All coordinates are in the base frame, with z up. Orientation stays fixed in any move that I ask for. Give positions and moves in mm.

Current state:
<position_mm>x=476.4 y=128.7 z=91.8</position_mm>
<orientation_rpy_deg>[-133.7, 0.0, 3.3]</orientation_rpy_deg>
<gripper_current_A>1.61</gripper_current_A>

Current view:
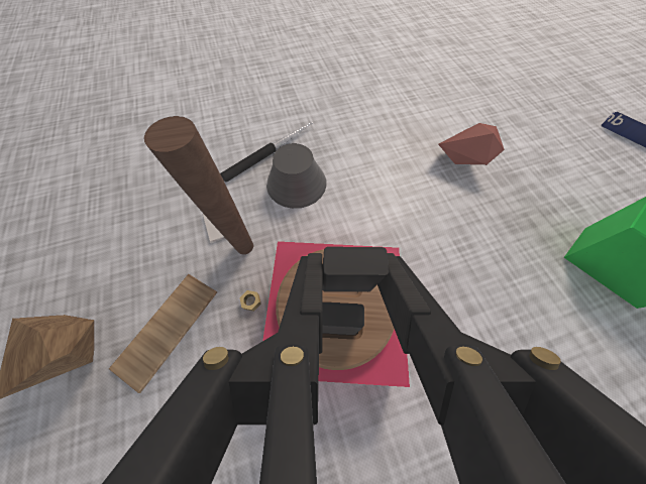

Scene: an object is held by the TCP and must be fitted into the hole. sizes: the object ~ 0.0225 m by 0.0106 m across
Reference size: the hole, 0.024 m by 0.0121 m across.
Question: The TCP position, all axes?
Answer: x=476.4 y=128.7 z=91.8

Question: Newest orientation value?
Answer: [-133.7, 0.0, 3.3]

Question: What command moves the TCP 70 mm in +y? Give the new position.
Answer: x=476.4 y=198.7 z=91.8
